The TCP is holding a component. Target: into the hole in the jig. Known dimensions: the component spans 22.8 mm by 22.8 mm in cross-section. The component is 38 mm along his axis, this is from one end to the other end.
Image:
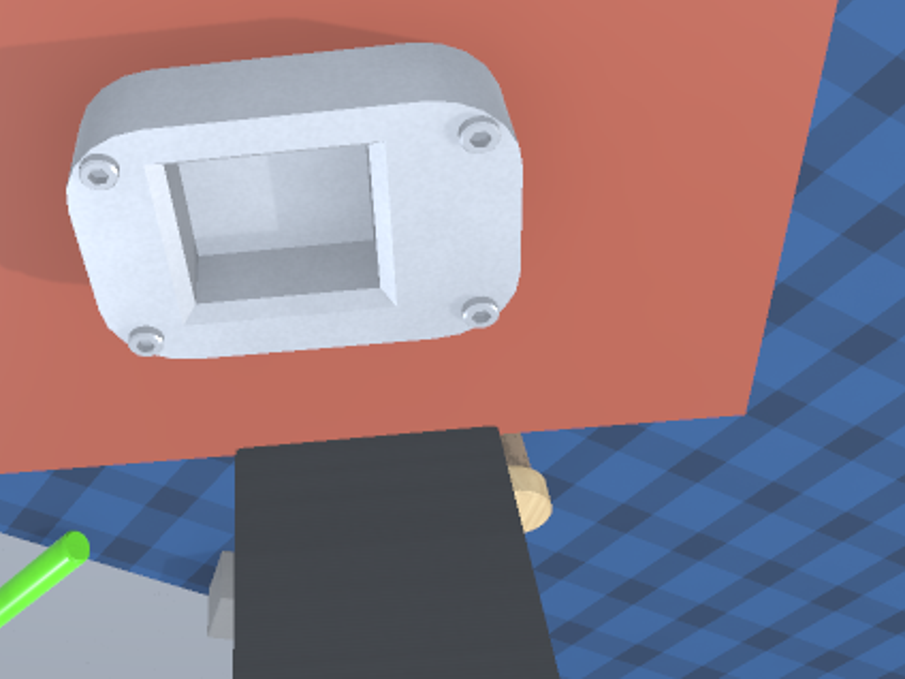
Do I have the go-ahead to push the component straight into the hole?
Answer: Not yet. Swing the component's tail end 3 deg to the far side, pivoting on its tip. Shift the component 8.6 mm left and 7.6 mm to the far side. Then guide it straight in.

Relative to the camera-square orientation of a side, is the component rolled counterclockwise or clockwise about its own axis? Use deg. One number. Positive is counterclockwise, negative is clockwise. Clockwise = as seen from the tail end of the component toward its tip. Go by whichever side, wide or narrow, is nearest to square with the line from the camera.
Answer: 0

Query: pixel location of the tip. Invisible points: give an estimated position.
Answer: [373, 512]

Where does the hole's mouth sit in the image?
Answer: [277, 239]

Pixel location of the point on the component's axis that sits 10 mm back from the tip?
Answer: [385, 619]

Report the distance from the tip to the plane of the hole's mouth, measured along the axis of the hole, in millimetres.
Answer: 43.3 mm

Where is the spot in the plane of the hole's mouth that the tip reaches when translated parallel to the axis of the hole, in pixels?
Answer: [340, 193]

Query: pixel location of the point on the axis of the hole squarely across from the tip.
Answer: [286, 560]
